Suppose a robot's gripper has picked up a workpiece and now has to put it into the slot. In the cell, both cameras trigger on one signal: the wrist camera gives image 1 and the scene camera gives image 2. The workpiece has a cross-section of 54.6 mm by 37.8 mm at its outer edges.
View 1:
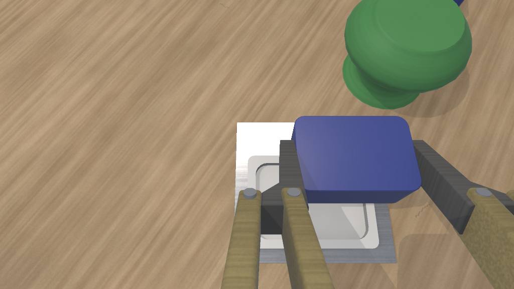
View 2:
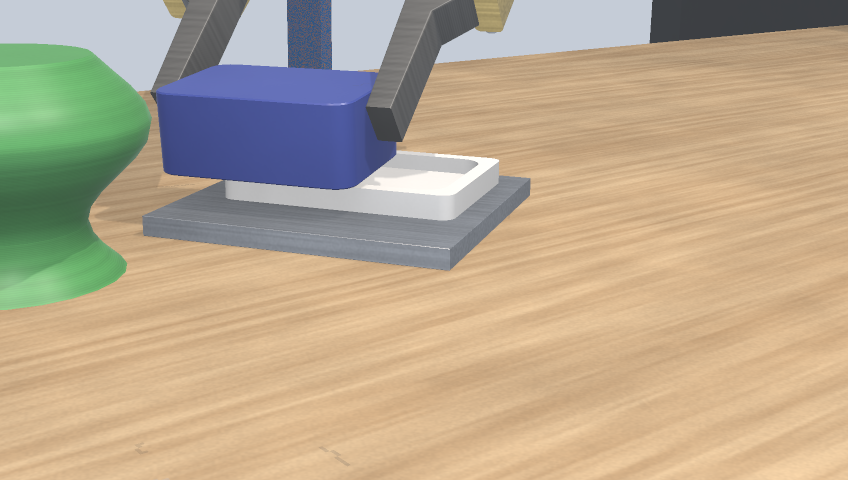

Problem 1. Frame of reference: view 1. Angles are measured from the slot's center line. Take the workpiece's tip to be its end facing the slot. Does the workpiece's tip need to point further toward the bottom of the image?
No
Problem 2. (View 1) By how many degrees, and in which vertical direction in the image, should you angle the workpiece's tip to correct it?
4° up
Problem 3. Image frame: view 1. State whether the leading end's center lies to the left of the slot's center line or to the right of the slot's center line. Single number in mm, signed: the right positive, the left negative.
17.8
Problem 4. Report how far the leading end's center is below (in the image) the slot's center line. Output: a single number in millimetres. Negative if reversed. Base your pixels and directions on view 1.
-16.0
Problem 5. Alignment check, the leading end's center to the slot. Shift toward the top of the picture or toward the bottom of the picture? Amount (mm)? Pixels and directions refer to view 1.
16.0 mm down
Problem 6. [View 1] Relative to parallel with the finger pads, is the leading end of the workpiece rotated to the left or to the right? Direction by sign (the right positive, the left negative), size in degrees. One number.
0
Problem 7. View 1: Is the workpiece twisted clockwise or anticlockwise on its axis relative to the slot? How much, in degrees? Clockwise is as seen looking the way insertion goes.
0 deg
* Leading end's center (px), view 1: (343, 167)
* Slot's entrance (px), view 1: (310, 199)
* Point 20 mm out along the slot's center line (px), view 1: (317, 191)
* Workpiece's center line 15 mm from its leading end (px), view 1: (351, 156)
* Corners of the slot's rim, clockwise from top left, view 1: (255, 163), (360, 162), (370, 239), (255, 239)
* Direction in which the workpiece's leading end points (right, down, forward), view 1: [0.00, 0.42, 0.91]
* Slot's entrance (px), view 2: (366, 166)
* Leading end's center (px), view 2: (282, 162)
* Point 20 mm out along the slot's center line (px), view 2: (366, 94)
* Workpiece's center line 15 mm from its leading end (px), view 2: (278, 107)
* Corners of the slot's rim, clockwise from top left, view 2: (241, 173), (303, 145), (483, 160), (440, 191)
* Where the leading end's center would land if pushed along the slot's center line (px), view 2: (282, 173)
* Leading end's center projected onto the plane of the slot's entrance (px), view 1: (341, 169)
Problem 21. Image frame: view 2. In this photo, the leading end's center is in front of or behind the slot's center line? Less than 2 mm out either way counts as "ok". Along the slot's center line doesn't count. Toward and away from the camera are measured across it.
In front
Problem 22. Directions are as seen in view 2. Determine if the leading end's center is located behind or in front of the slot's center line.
In front
